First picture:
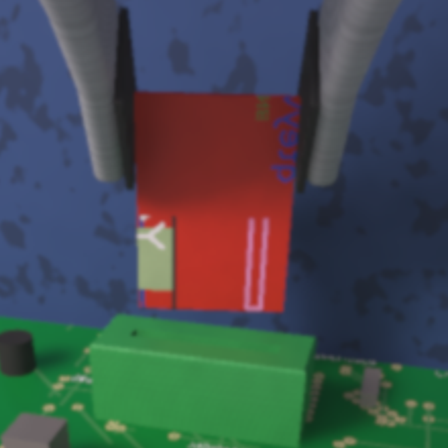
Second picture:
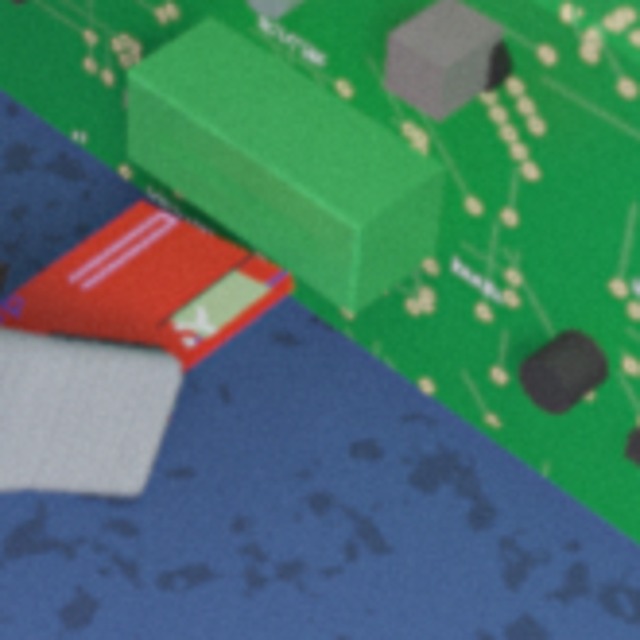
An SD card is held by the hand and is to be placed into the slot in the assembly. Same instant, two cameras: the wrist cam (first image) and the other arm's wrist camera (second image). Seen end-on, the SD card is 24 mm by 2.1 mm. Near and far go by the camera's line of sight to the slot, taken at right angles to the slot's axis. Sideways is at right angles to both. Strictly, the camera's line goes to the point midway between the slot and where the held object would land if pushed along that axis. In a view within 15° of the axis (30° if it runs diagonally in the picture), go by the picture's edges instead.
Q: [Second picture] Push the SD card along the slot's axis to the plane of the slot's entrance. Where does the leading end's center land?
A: (236,228)
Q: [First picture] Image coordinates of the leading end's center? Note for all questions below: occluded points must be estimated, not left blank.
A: (211,308)
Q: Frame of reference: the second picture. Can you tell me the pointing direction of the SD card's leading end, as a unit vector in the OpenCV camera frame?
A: [0.76, -0.52, 0.39]
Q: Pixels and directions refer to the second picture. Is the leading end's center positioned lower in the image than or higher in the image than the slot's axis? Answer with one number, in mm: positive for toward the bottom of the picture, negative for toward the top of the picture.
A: +3.5
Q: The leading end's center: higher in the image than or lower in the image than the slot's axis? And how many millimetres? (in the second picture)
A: 3.5 mm lower
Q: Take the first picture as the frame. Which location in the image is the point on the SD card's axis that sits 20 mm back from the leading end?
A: (214,182)
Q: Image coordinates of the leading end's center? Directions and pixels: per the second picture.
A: (216,243)
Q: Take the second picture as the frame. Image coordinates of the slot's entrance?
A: (235,191)
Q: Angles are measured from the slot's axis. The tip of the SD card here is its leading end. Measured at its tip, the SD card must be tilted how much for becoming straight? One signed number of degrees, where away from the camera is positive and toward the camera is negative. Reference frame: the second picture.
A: +2°
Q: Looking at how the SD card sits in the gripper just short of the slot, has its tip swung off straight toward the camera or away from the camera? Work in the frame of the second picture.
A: Its tip has swung 2° toward the camera.
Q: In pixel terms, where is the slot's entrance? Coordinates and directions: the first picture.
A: (204,340)
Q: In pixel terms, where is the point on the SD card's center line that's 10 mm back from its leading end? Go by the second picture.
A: (153,289)
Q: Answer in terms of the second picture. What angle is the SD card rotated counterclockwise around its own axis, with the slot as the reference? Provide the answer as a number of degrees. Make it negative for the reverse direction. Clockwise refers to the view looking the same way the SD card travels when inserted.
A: +13
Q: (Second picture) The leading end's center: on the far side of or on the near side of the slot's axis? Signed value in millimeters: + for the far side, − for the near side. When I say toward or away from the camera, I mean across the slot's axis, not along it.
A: +4.4
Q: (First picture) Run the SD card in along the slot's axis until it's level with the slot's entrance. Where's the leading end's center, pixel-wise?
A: (210,326)
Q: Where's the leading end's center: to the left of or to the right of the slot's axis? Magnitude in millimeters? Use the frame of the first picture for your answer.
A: 0.9 mm right
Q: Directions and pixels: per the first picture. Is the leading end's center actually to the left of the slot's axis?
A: No
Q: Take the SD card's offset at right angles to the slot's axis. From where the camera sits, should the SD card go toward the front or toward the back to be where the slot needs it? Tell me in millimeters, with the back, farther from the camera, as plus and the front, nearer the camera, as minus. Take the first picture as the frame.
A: -5.6 mm
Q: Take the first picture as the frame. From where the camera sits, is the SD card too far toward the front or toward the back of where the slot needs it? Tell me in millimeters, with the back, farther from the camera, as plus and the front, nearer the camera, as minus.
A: +5.6 mm
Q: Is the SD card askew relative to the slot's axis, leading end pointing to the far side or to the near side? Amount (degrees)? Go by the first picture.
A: 3 deg to the near side
